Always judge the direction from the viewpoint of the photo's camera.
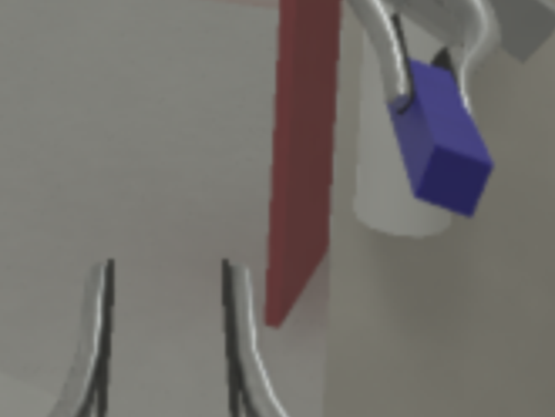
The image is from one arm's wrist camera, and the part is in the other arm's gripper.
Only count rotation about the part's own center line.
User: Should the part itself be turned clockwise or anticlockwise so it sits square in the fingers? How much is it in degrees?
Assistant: clockwise, 16.9 deg
